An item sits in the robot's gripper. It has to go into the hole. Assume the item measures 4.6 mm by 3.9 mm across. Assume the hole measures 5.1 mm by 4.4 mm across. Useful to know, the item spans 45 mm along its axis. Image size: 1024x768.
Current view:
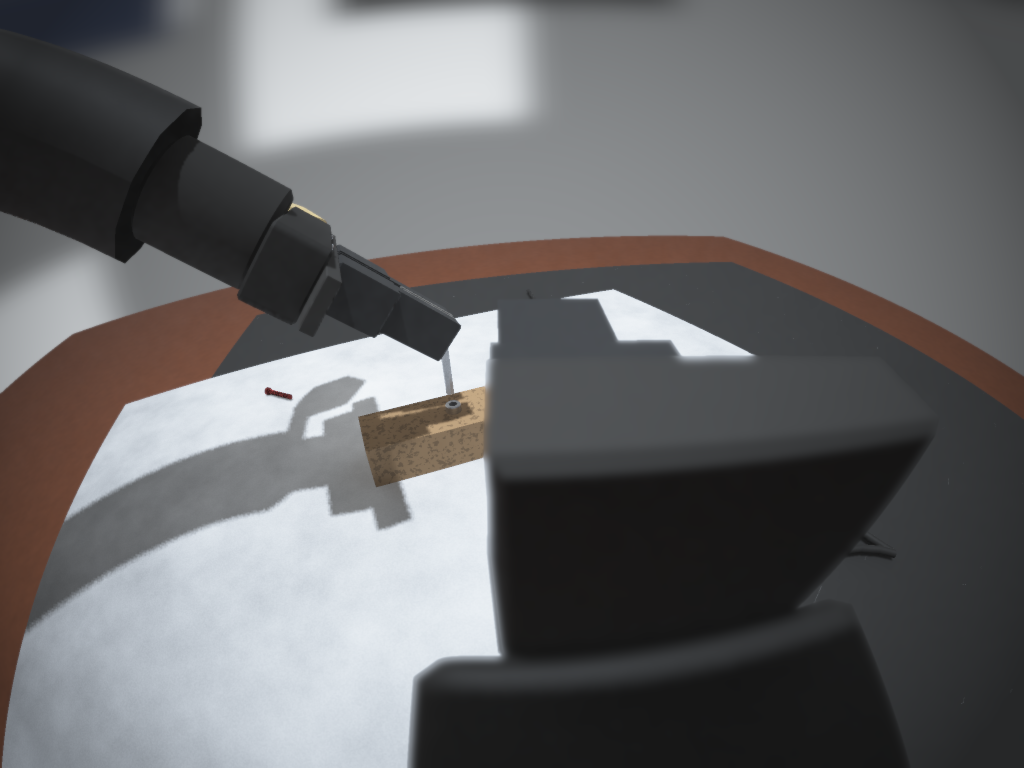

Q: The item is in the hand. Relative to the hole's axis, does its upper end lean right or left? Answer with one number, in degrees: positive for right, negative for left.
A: -1
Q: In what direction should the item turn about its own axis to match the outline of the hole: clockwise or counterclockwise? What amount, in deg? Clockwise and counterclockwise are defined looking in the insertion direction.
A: Unclear from this view: somewhere between 45° clockwise and 9° counterclockwise. A closer look or another angle would help.
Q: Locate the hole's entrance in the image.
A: [452, 403]
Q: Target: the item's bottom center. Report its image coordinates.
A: [450, 393]
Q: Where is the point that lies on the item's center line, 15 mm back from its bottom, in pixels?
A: [446, 368]
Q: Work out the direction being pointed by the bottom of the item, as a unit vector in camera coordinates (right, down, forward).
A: [0.05, 0.86, 0.51]
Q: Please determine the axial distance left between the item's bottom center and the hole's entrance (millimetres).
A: 6.9
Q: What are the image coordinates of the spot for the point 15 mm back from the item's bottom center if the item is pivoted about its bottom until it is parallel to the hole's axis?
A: [447, 368]
